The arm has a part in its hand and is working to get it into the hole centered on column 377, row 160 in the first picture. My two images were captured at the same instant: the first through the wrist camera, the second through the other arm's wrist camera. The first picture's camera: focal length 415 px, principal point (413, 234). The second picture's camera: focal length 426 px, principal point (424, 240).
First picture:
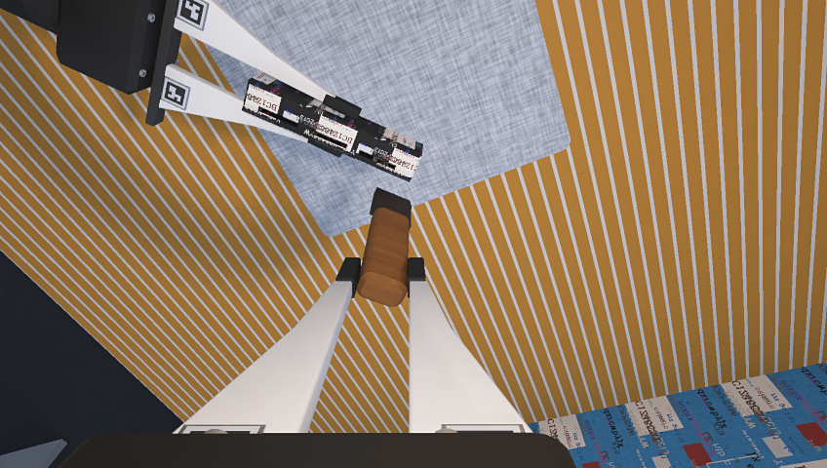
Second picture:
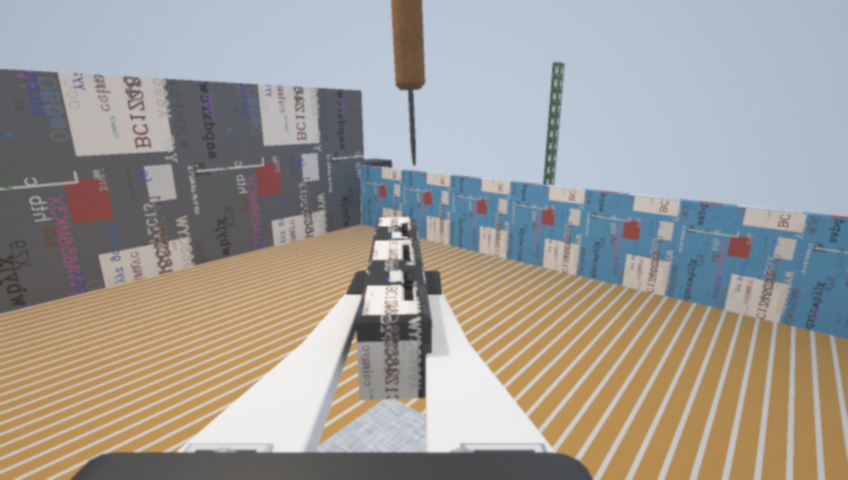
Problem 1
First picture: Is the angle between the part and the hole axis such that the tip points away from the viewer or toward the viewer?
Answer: away

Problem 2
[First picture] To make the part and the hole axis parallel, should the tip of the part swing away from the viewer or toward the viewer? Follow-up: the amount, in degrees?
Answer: toward, 2 degrees

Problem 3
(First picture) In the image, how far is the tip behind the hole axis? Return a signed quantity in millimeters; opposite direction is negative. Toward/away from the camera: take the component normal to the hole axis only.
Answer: 7.1

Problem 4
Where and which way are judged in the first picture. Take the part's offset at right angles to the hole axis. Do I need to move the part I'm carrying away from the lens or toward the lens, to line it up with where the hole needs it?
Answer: I need to move it toward the lens.

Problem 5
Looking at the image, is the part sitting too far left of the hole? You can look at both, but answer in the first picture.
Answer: No

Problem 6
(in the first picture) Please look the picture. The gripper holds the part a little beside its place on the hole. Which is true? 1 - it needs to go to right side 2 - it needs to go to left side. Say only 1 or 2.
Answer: 2

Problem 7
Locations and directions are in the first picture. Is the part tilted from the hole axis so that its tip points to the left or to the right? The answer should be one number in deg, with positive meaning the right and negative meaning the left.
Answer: -2

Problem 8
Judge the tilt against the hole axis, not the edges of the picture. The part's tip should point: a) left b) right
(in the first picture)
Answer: b

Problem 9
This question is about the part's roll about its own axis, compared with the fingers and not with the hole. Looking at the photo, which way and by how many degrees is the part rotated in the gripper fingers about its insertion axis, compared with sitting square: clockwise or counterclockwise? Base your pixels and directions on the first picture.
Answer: clockwise, 24°

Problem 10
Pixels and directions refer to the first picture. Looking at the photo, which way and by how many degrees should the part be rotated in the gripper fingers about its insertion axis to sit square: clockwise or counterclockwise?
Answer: counterclockwise, 24°

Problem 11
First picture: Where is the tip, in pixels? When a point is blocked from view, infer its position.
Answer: (393, 194)

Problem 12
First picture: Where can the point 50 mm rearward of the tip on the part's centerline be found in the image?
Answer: (388, 232)

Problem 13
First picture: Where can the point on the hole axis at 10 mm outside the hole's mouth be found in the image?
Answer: (375, 165)

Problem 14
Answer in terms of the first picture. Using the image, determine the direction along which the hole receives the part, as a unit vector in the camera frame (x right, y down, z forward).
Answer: [0.05, -0.51, 0.86]

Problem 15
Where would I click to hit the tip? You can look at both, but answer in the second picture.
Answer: (413, 164)

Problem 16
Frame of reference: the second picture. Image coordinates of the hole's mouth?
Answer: (405, 229)

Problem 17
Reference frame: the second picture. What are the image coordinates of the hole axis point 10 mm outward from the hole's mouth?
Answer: (404, 209)

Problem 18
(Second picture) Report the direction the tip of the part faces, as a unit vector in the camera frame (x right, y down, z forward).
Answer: [0.04, 0.97, 0.26]

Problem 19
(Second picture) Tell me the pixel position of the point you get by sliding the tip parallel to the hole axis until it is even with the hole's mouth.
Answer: (414, 220)

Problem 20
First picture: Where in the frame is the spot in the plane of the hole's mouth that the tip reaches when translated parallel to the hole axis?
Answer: (397, 176)

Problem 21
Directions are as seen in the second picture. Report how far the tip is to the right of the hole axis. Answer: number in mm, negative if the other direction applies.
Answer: 4.6

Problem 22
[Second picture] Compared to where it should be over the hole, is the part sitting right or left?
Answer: right
